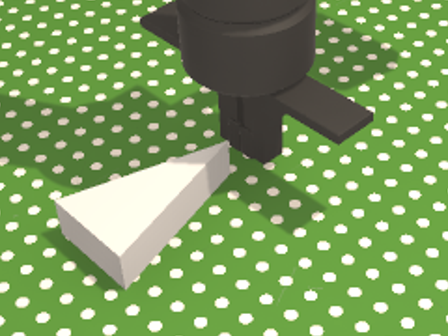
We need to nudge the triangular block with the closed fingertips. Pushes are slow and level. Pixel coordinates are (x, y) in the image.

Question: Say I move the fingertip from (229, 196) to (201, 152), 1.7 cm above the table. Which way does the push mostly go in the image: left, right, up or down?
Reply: up

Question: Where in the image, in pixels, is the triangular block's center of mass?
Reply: (139, 213)

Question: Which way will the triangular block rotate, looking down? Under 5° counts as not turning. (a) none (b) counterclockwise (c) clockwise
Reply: b
